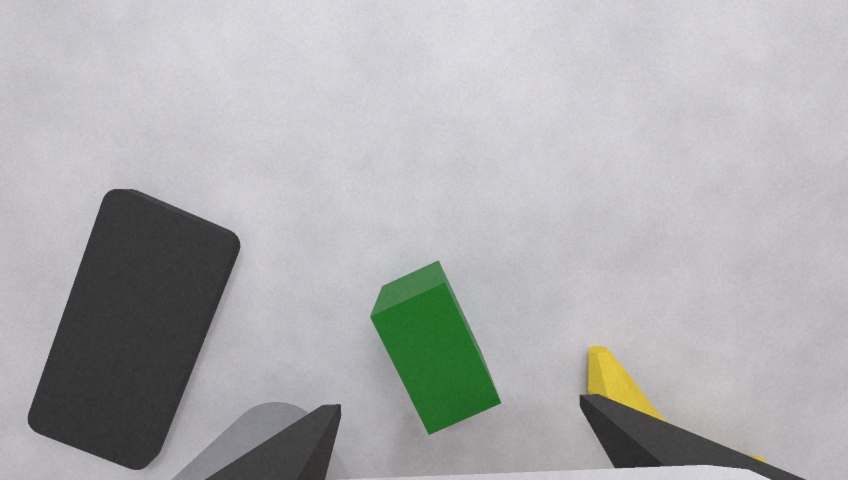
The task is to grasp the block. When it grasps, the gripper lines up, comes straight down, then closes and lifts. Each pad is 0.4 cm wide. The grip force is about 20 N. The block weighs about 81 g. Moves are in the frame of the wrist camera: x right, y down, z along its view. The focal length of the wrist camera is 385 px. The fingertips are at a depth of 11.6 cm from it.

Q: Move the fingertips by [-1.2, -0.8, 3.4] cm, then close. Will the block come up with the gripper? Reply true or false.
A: false

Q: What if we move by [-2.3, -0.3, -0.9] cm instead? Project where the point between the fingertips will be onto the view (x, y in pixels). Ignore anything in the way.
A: [380, 406]

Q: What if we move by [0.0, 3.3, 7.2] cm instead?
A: [446, 409]

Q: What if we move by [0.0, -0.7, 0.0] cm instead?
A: [460, 380]
